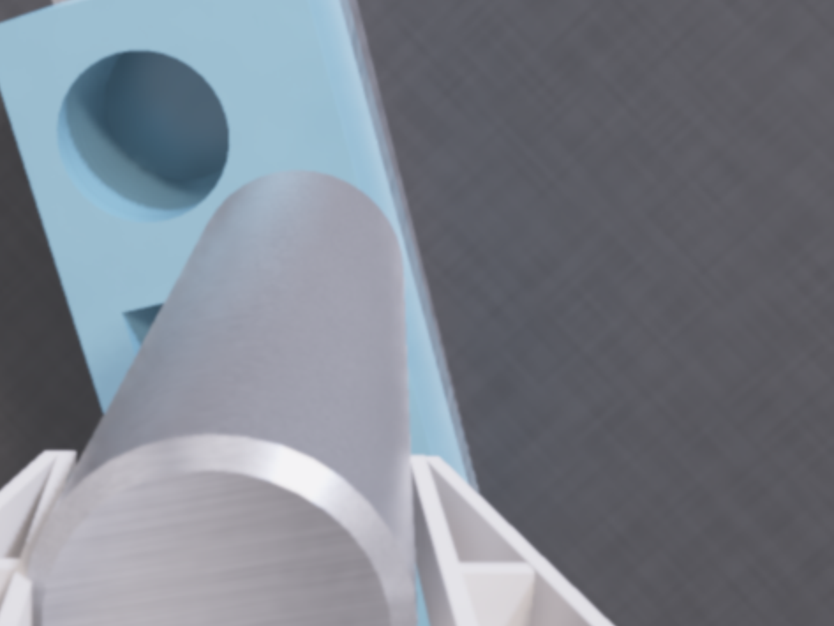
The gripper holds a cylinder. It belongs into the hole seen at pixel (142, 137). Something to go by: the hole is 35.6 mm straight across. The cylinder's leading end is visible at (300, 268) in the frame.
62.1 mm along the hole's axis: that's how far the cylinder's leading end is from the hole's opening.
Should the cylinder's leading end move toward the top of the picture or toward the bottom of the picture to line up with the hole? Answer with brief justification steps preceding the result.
Leading end at (300, 268), hole at (142, 137)
Gap along the axis ≈ 62.1 mm
Pushed straight in, it lands at (335, 177)
Its miss has a component of 35.3 px toward the bottom of the picture
Scale that way ≈ 4.87 px/mm
Offset = 35.3 / 4.87 = 7.2 mm
=> up
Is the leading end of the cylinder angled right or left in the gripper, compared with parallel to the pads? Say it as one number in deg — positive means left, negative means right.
-6
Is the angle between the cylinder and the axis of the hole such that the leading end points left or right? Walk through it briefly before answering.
Leading end at (300, 268)
50 mm back along its center line: (272, 389)
If it were straight, that would be at (252, 393)
The difference has a component of 19.8 px right
At about 8.48 px/mm, that's 19.8 / 8.48 = 2.3 mm
Its tail end leans asin(2.3 / 50) = 3° that way, so its leading end points left
=> left
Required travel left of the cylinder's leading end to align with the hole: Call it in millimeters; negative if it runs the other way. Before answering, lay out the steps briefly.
Leading end at (300, 268), hole at (142, 137)
Gap along the axis ≈ 62.1 mm
Pushed straight in, it lands at (335, 177)
Its miss has a component of 192.1 px right
Scale that way ≈ 4.93 px/mm
Offset = 192.1 / 4.93 = 39.0 mm
=> 39.0
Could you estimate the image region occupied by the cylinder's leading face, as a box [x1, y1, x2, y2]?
[211, 180, 390, 353]
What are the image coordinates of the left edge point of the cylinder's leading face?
(211, 266)
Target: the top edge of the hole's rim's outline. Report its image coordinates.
(140, 49)
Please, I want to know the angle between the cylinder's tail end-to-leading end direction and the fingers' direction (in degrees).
6
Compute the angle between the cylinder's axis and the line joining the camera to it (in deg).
17
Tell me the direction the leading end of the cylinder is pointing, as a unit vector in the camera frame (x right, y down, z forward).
[0.06, -0.21, 0.98]
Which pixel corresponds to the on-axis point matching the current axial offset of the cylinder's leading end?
(51, 215)
